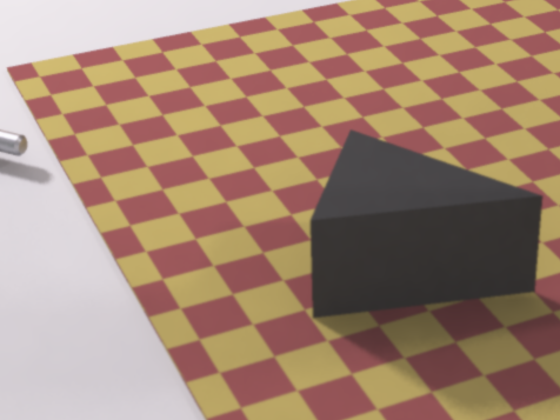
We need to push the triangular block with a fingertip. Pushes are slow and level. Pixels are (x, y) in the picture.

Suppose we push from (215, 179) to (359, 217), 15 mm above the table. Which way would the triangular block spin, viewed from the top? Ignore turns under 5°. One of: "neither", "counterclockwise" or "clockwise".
neither
